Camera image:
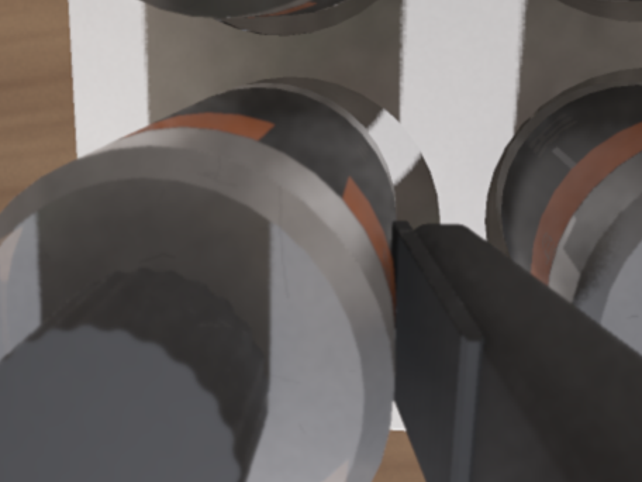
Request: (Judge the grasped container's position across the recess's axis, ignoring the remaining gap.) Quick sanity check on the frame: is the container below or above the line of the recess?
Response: Above
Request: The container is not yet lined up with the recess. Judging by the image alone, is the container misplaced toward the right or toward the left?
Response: Toward the left
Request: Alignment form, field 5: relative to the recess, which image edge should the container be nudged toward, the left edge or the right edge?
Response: Right edge
